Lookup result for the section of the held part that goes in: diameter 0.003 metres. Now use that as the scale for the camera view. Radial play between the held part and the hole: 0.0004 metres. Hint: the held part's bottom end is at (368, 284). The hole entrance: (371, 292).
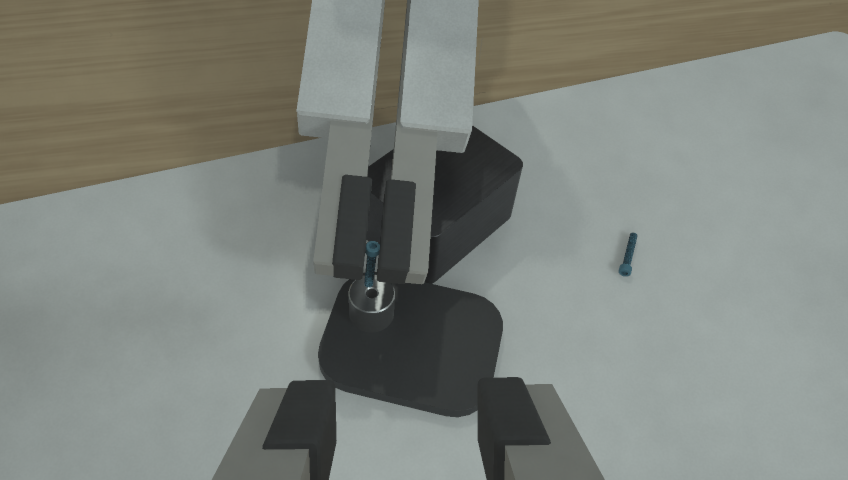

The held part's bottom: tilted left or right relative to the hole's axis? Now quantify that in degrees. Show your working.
Bottom at (368, 284)
10 mm back along its center line: (370, 264)
If it were straight, that would be at (368, 266)
The difference has a component of 2.1 px right
At about 3.18 px/mm, that's 2.1 / 3.18 = 0.7 mm
Its rear end leans asin(0.7 / 10) = 4° that way, so its bottom points left
Final answer: left, 4°

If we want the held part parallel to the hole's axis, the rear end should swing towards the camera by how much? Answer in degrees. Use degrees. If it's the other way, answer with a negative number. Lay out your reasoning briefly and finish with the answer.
Bottom at (368, 284)
10 mm back along its center line: (370, 264)
If it were straight, that would be at (368, 266)
The difference has a component of 1.5 px away from the camera
At about 2.59 px/mm, that's 1.5 / 2.59 = 0.6 mm
Its rear end leans asin(0.6 / 10) = 3° that way, so its bottom points towards the camera
Final answer: 3

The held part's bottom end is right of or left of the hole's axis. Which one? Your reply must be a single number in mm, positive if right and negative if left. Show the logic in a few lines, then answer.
Bottom at (368, 284), hole at (371, 292)
Gap along the axis ≈ 4.8 mm
Pushed straight in, it lands at (368, 292)
Its miss has a component of 3.2 px left
Scale that way ≈ 3.03 px/mm
Offset = 3.2 / 3.03 = 1.1 mm
Final answer: -1.1
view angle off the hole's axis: 33°
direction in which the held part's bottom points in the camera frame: [-0.12, 0.65, 0.75]
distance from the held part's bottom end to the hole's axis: 1.1 mm
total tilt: 5°
